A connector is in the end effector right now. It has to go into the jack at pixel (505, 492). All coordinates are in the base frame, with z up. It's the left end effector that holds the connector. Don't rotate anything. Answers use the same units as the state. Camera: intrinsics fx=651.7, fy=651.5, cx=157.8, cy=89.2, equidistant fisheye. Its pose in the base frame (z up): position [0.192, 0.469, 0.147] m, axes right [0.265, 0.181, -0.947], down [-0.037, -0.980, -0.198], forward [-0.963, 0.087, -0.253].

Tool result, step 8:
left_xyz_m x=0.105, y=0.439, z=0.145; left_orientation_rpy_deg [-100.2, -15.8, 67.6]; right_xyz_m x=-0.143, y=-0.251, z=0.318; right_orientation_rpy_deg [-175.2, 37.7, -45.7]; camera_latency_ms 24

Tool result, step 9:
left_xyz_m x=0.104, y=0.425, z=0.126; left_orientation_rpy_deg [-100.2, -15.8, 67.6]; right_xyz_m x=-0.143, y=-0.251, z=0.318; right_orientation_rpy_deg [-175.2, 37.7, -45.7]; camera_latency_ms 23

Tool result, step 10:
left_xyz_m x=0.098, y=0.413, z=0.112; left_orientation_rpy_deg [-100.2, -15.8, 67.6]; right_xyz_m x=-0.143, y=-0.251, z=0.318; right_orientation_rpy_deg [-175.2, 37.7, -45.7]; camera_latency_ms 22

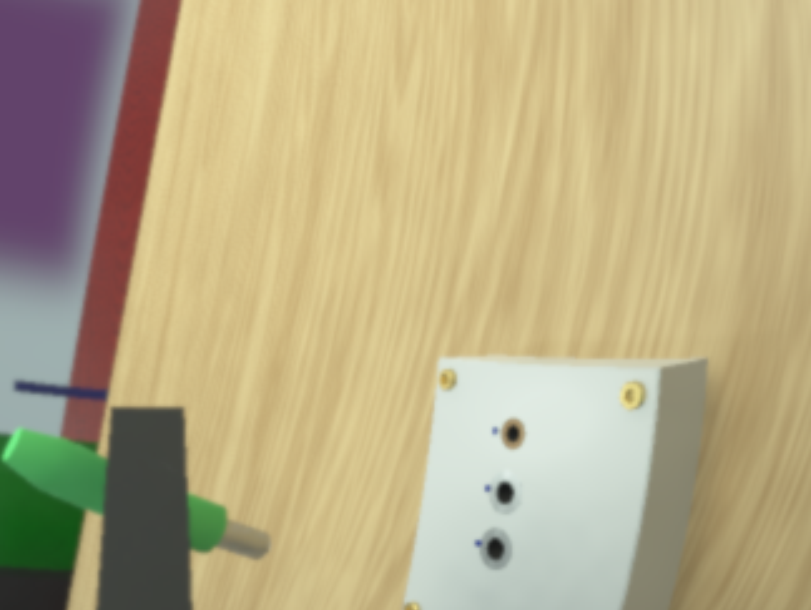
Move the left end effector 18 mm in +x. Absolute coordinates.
x=0.116, y=0.413, z=0.112

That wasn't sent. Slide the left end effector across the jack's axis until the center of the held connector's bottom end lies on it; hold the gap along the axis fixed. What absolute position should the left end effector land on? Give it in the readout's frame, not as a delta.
x=0.092, y=0.412, z=0.112
